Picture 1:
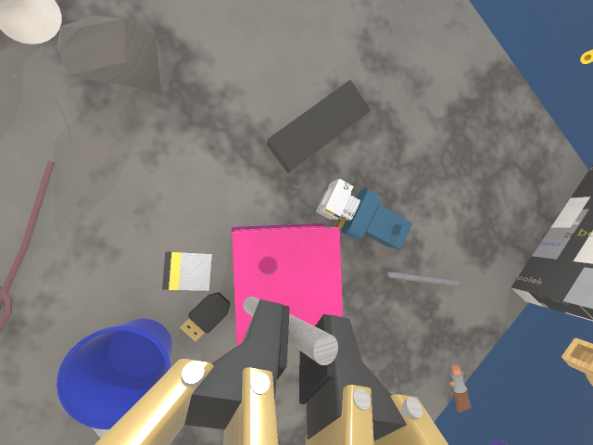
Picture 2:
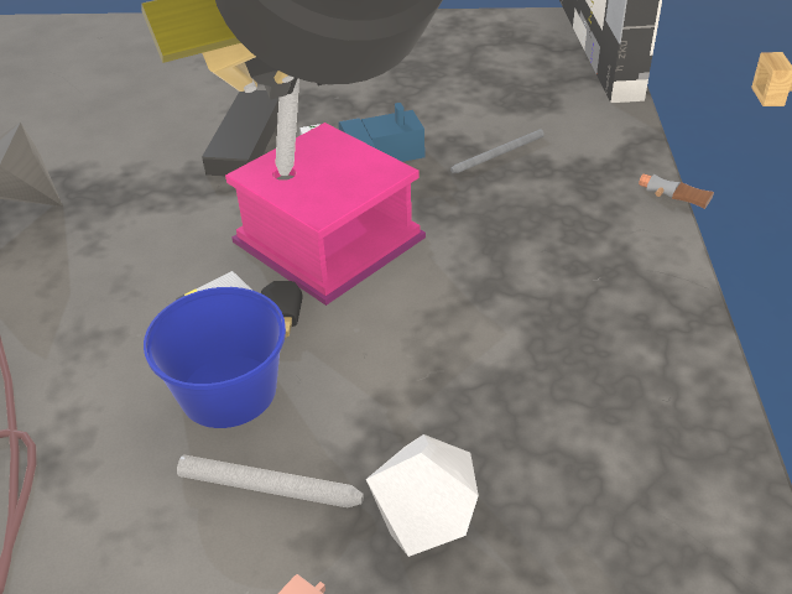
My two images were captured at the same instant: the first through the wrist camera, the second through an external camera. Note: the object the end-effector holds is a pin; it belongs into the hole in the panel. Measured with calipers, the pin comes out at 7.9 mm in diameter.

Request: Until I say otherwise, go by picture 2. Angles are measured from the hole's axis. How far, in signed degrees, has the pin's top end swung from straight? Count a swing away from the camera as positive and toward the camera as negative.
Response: +14°
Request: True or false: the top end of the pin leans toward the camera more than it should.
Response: False
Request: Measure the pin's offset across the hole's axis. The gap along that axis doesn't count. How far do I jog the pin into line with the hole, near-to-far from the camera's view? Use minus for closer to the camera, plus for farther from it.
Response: +20 mm
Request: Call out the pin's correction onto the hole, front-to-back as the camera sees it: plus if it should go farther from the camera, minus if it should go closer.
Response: +20 mm
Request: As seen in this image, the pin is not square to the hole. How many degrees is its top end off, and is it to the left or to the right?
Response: 11 degrees, to the right
